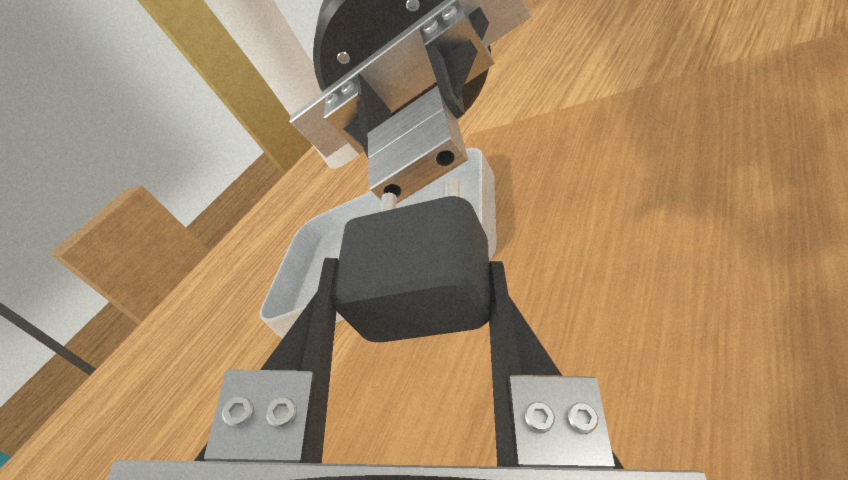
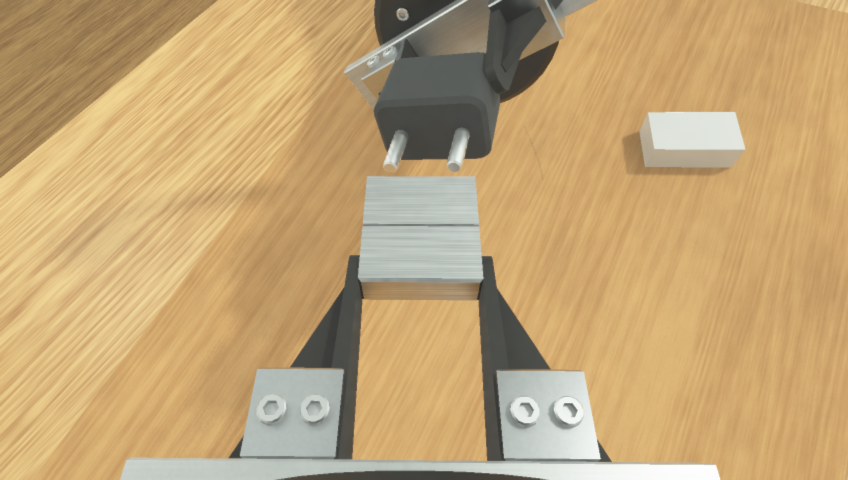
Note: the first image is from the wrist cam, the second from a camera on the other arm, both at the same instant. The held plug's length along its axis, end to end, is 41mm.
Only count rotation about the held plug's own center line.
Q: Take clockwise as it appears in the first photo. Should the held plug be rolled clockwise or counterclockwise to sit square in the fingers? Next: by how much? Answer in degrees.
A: Clockwise, 23°
